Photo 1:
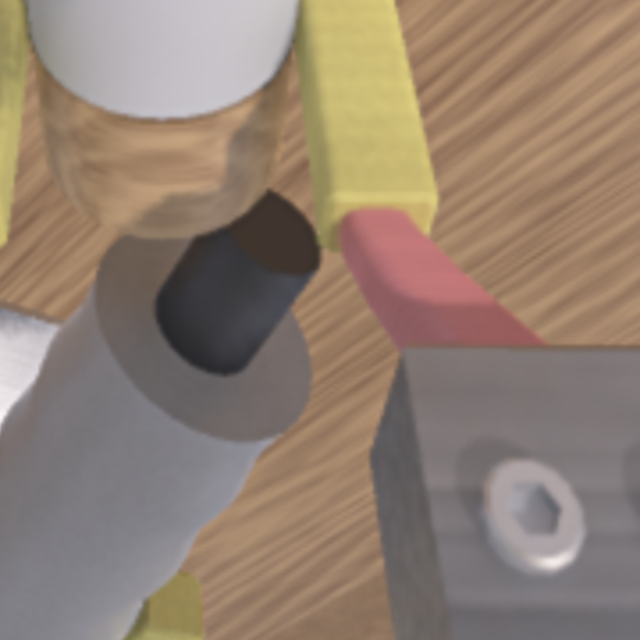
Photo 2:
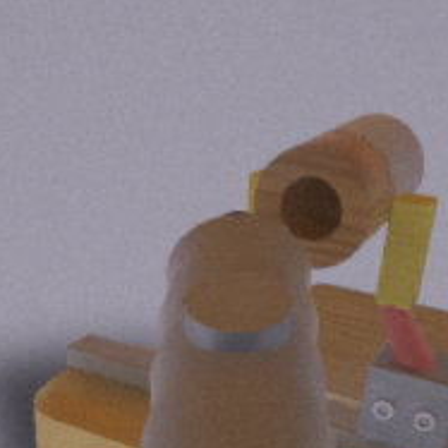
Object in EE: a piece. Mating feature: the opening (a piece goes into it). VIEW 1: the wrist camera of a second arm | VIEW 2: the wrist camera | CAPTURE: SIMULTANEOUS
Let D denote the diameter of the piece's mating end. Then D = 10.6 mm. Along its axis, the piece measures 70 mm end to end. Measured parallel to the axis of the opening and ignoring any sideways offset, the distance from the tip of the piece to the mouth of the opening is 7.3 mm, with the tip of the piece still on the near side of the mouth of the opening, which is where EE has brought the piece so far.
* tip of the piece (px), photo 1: (272, 228)
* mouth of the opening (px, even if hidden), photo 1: (162, 132)
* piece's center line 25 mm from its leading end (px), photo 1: (152, 399)
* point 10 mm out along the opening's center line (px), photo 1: (162, 199)
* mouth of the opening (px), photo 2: (310, 209)
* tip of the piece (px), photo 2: (238, 237)
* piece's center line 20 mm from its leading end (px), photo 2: (238, 304)
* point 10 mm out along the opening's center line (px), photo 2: (288, 224)
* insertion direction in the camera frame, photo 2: [0.45, -0.43, 0.78]
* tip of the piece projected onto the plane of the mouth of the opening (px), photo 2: (256, 226)
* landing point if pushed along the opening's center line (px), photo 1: (277, 178)

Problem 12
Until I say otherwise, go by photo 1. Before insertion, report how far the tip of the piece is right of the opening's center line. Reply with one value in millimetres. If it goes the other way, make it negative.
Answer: 10.1

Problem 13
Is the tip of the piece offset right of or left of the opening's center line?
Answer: right

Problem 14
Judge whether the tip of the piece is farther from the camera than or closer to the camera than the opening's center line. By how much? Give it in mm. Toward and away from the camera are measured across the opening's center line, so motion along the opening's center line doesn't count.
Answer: 3.9 mm closer

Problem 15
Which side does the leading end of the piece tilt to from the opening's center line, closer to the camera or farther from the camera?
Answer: farther

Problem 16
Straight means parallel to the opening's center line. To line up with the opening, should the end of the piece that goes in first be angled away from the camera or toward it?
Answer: toward

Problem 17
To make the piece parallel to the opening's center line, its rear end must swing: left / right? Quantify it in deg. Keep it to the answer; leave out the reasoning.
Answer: 25 degrees right

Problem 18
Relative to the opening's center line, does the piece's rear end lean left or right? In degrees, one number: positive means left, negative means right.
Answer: 25

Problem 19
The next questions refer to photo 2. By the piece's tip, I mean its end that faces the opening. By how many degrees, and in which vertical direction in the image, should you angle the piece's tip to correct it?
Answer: 12° down

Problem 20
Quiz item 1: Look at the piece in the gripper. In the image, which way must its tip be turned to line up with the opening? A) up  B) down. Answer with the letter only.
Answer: B
